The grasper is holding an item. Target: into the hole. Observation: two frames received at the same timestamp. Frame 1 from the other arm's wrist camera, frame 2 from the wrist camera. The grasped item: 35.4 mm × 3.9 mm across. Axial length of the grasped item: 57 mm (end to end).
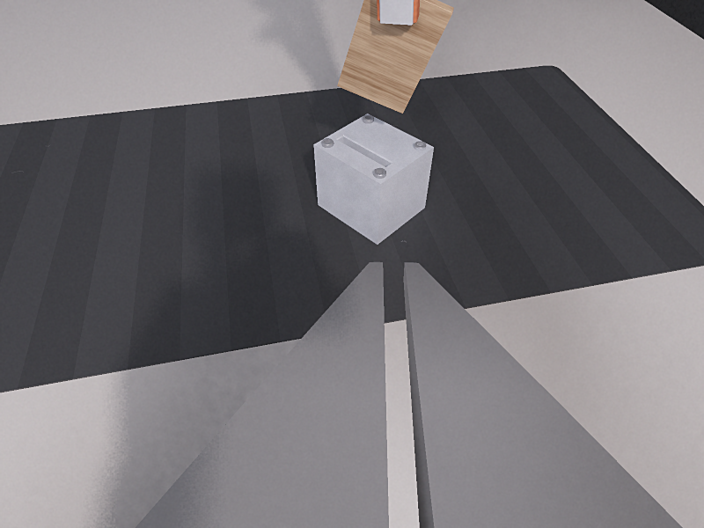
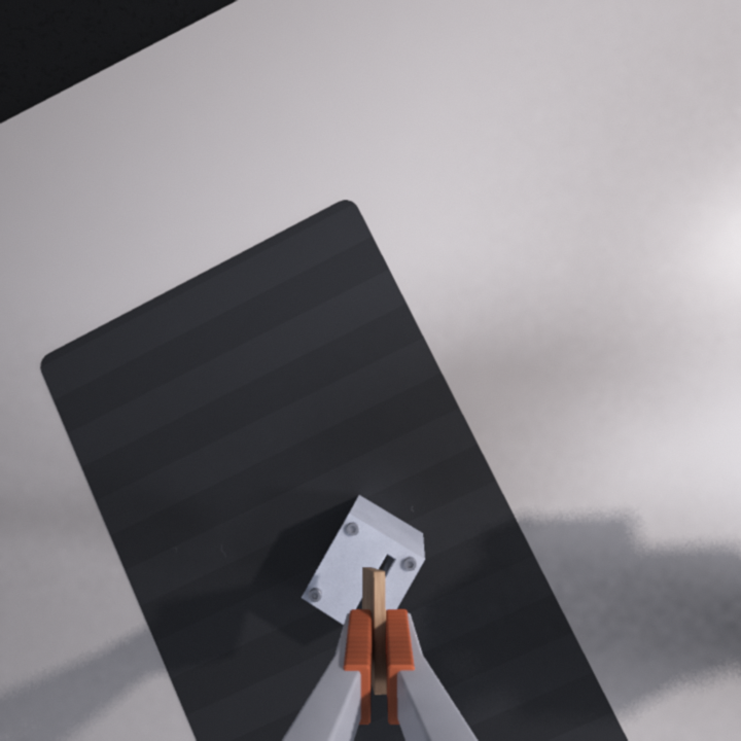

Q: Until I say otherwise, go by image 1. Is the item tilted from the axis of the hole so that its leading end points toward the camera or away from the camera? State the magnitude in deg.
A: 14° away
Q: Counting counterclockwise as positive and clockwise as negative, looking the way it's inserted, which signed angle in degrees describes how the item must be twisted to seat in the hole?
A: -30°
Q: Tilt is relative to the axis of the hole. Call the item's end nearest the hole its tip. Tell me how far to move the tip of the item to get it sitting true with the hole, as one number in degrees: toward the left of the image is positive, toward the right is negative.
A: -16°
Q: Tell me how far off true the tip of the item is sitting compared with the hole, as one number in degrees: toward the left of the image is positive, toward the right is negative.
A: 16°
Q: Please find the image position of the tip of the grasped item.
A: (371, 97)
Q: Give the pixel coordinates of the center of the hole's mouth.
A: (363, 150)
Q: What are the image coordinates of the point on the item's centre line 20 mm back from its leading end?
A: (383, 66)
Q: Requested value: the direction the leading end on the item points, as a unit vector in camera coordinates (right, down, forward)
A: [-0.26, 0.44, 0.86]
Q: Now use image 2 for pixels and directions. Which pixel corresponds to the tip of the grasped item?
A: (366, 610)
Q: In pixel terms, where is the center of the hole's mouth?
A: (373, 587)
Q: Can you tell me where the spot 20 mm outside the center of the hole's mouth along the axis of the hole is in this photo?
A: (369, 605)
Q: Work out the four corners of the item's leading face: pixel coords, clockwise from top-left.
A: (362, 566), (370, 566), (371, 656), (362, 656)
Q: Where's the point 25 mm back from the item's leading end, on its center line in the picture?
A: (371, 617)
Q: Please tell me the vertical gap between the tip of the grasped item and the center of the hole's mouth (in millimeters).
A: 32
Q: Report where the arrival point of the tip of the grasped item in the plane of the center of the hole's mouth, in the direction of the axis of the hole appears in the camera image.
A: (372, 581)
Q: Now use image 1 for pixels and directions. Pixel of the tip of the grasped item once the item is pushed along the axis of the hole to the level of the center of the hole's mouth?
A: (369, 151)
